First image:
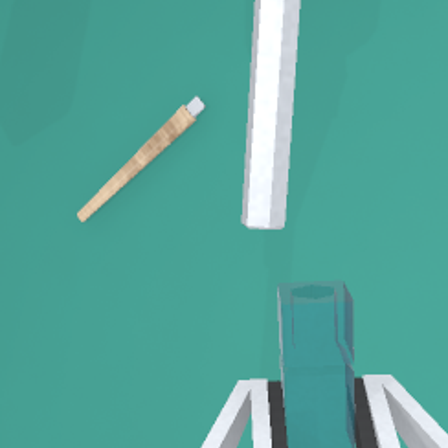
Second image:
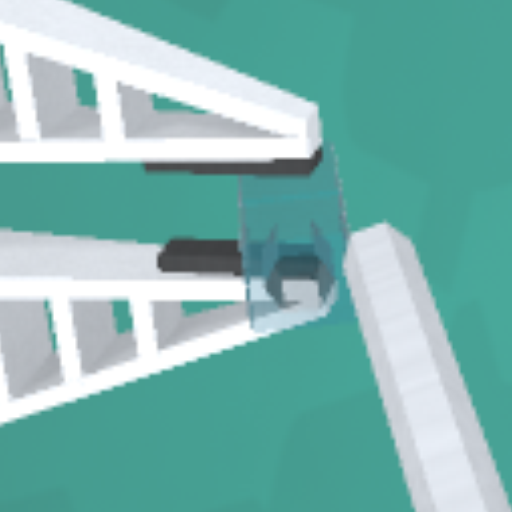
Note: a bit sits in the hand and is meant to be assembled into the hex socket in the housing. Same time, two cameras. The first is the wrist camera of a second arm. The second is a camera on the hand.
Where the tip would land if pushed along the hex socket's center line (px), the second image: [368, 213]
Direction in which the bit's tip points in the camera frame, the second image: [-0.11, -0.49, 0.86]

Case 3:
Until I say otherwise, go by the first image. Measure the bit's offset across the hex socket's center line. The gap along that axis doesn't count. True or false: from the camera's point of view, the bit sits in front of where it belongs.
False

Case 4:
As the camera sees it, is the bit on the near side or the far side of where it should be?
the far side

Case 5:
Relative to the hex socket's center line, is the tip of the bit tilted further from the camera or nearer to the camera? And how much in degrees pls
Nearer, 5°

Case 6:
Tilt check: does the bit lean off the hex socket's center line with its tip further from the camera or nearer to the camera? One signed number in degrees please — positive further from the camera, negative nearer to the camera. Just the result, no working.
-5
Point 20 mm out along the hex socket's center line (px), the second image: [312, 394]
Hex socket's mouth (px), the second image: [299, 283]
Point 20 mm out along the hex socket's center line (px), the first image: [309, 142]
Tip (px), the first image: [262, 227]

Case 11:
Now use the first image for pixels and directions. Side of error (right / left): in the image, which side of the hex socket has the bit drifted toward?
Left

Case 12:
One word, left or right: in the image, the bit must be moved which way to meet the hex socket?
right

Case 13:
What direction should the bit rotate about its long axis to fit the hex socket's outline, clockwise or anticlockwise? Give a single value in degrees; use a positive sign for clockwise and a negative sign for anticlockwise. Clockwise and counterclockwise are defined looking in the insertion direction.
14

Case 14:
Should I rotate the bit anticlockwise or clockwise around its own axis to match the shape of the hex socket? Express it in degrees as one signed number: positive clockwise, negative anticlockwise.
14

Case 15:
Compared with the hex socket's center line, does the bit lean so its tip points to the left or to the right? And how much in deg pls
Left, 6°
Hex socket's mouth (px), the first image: [313, 291]
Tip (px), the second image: [376, 251]
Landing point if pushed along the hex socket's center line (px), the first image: [264, 280]
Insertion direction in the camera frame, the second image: [-0.02, -0.41, 0.91]

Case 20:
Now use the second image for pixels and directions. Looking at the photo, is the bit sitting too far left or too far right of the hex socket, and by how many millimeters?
Too far right, 7.2 mm

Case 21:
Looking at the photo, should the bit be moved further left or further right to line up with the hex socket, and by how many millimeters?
Further left, 7.2 mm
